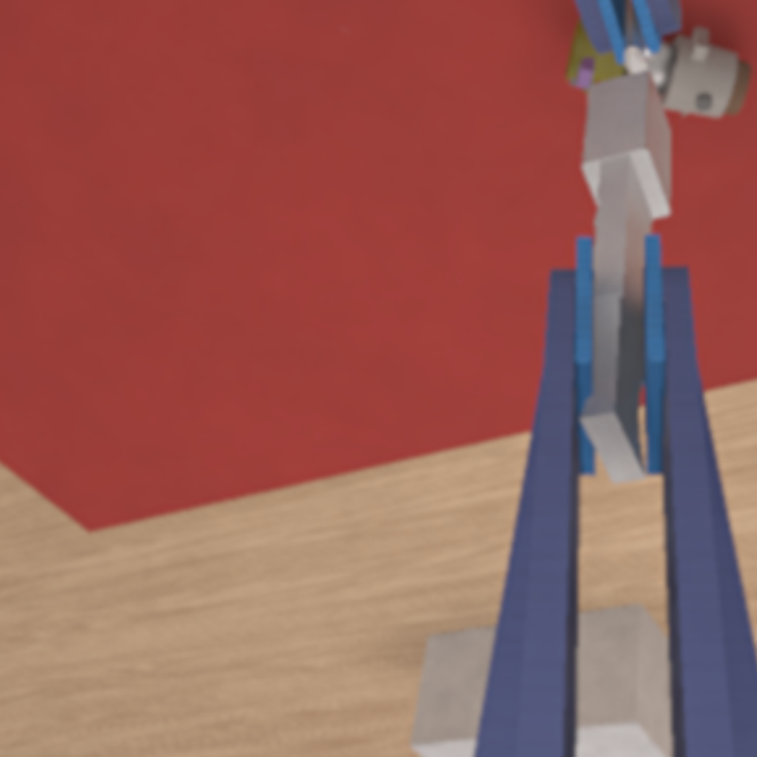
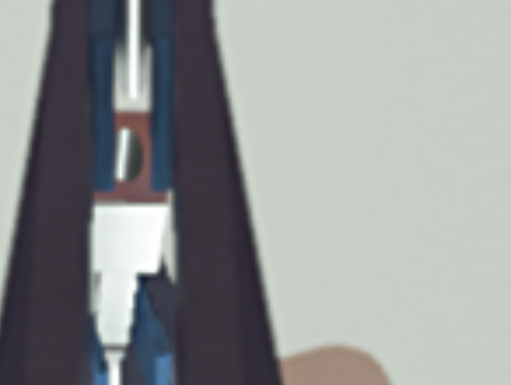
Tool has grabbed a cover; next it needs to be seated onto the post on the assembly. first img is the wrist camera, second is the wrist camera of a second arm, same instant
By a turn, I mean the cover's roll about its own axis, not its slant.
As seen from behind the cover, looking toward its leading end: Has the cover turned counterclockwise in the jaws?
Yes
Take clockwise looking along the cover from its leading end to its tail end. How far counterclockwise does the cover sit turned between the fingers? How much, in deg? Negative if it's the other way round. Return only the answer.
-16
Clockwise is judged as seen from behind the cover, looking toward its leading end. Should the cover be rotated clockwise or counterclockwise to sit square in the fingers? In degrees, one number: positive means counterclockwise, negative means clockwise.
-16
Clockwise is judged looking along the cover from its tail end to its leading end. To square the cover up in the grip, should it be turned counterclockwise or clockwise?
Clockwise
